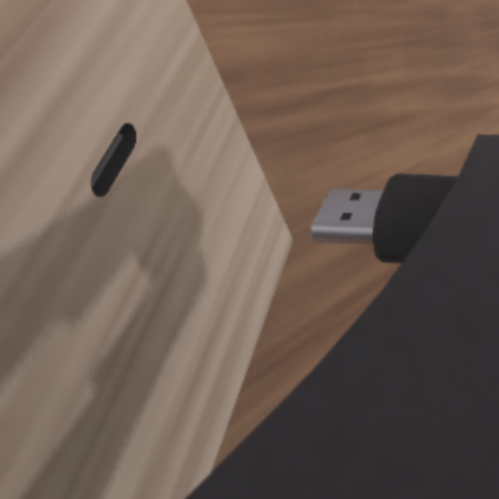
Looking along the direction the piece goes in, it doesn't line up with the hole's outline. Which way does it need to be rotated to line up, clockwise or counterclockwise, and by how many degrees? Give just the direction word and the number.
counterclockwise 15

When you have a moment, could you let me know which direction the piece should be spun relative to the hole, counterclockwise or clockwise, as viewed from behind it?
Counterclockwise

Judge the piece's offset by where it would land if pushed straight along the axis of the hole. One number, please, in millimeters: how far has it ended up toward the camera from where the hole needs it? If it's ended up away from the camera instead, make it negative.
-6.5 mm

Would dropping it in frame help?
No

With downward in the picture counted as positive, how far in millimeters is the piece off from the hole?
+5.0 mm

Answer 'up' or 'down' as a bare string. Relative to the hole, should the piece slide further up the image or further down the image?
up
